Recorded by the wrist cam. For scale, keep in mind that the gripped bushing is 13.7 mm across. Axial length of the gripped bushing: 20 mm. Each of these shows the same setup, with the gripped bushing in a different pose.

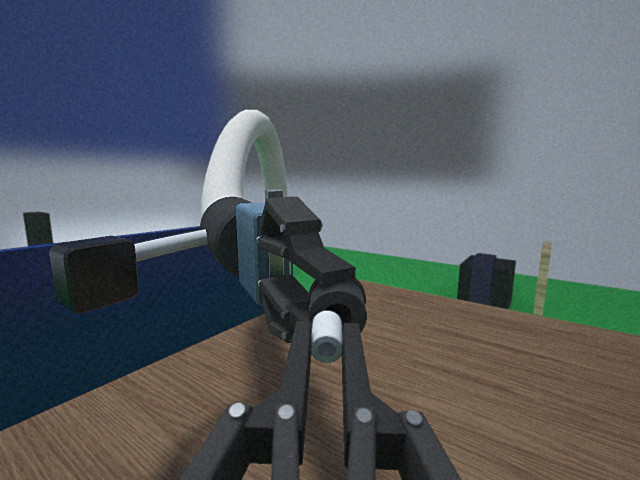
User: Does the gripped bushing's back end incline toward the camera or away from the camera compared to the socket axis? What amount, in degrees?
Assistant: Away, 1 deg
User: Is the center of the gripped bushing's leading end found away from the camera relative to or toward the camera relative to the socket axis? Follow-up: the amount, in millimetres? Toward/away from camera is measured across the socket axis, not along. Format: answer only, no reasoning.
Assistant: Toward, 1.2 mm

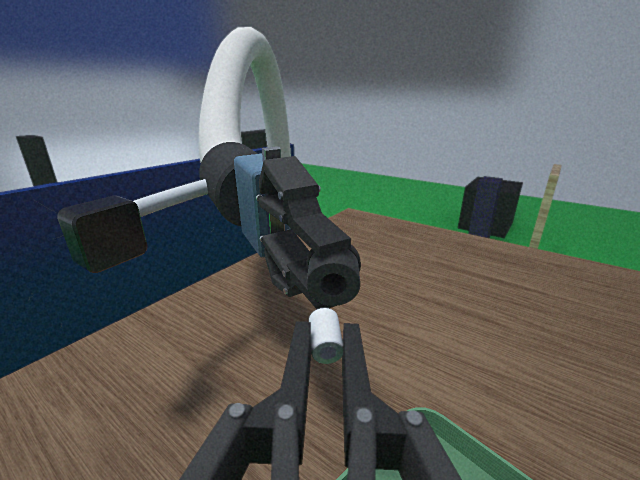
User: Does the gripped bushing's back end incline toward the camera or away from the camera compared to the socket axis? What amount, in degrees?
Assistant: 0 deg
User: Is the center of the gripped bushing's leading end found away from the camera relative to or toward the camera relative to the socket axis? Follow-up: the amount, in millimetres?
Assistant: 0.0 mm

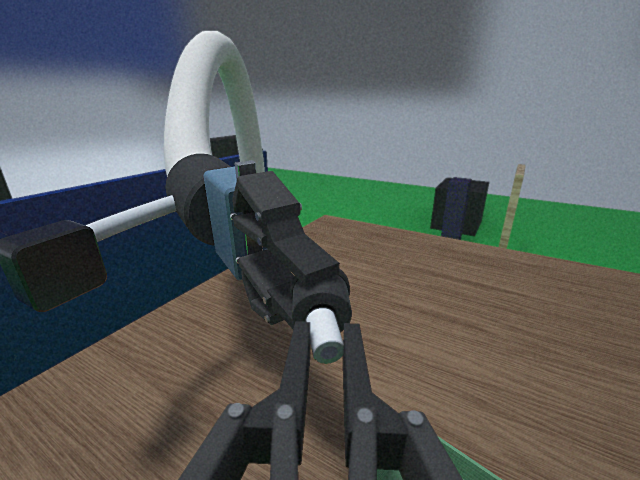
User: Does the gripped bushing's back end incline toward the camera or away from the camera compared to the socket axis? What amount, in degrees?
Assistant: Away, 1 deg
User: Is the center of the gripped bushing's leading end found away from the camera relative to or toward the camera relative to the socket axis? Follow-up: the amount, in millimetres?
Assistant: Toward, 2.0 mm
